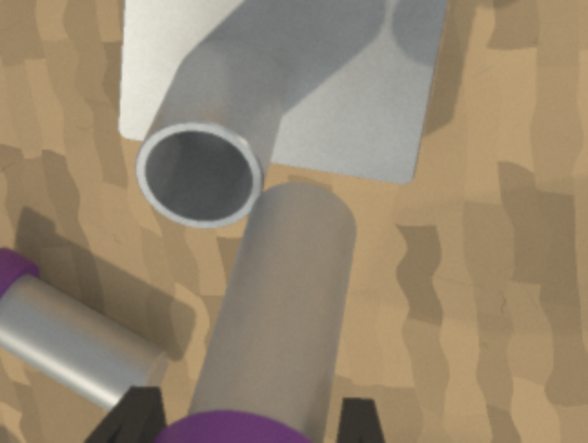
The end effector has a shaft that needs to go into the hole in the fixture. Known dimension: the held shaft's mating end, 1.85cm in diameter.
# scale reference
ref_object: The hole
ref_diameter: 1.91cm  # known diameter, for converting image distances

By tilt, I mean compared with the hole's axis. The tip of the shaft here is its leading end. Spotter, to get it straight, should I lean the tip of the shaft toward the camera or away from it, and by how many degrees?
Away from the camera, 3°
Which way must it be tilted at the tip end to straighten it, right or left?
left
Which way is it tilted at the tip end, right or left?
right
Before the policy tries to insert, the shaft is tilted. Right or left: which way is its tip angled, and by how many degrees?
Right, 2 degrees
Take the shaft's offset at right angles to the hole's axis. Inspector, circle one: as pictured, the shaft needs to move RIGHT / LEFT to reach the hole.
Left
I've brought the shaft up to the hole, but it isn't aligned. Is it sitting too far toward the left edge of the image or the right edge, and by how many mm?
The right edge, 19.4 mm
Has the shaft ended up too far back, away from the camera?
Yes
